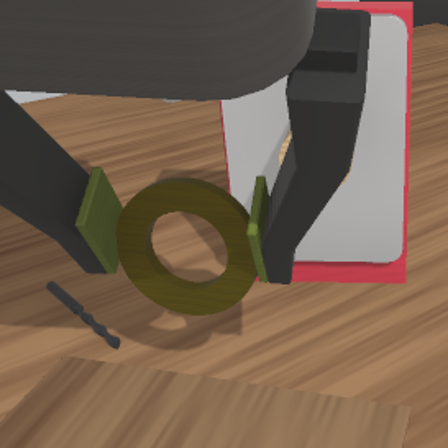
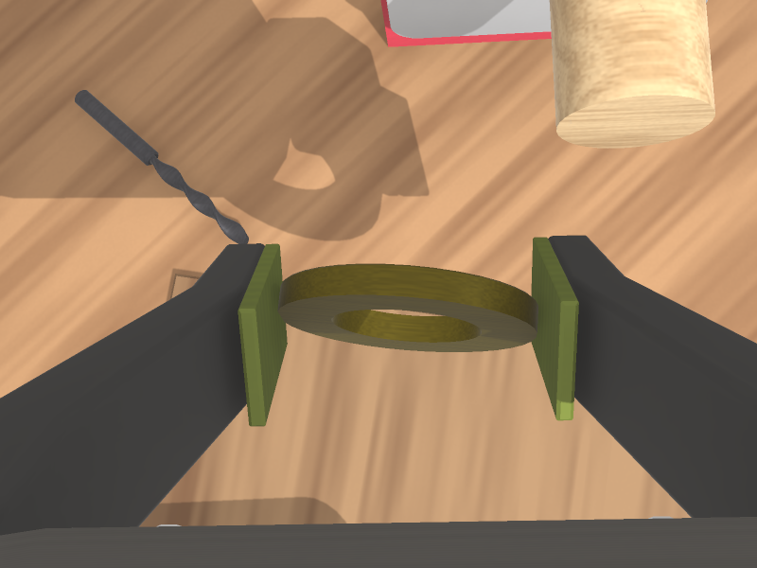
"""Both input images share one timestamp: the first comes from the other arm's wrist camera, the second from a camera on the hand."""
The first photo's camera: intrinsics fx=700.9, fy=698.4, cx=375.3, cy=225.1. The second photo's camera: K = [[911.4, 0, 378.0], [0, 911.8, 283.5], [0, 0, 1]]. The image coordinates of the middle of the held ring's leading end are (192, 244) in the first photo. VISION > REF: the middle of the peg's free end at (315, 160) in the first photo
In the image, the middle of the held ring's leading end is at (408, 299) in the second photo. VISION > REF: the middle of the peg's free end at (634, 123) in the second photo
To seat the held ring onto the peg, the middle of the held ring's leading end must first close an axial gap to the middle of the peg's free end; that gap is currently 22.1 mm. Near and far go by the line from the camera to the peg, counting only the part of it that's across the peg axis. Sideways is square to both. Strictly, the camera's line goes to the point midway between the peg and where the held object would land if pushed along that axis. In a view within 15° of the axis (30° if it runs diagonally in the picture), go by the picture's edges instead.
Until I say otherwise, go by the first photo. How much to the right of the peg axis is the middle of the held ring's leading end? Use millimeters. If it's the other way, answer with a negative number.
-24.0
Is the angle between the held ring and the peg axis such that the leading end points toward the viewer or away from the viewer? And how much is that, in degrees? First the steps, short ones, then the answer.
If it were straight, the held ring would be seen about 34° from end-on
It's seen about 33° from end-on
Its back end leans 34 - 33 = 1° toward the viewer, so its leading end points away from the viewer
Answer: Away, 1°
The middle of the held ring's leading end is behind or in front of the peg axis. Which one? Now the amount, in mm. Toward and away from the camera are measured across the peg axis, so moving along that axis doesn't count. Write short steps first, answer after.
The first photo: leading end at (192, 244), peg at (315, 160)
The second photo: leading end at (408, 299), peg at (634, 123)
Let g be the gap along the axis, d the offset away from the first photo's camera, and s the offset to the right in the first photo
s ≈ -24.0 mm
In the first photo it looks 33.1 mm out along the axis: 0.4 g + 0.91 d + 0.13 s = 33.1
In the second photo it looks 24.1 mm out along the axis: 0.95 g + 0.26 d + 0.19 s = 24.1
Solving: g = 21.9 mm, d = 30.2 mm
Answer: Behind, 30.2 mm
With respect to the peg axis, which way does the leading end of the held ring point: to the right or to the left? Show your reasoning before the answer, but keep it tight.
Leading end at (192, 244)
10 mm back along its center line: (178, 259)
If it were straight, that would be at (182, 262)
The difference has a component of 4.6 px to the left
At about 3.7 px/mm, that's 4.6 / 3.7 = 1.2 mm
Its back end leans asin(1.2 / 10) = 7° that way, so its leading end points to the right
Answer: Right
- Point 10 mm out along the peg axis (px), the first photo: (312, 174)
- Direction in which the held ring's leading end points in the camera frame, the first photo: [0.13, -0.39, 0.91]
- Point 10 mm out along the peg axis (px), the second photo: (638, 190)
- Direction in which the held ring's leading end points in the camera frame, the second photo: [0.09, -0.97, 0.25]
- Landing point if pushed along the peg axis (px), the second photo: (405, 168)
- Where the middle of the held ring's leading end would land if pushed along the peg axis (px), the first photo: (210, 210)
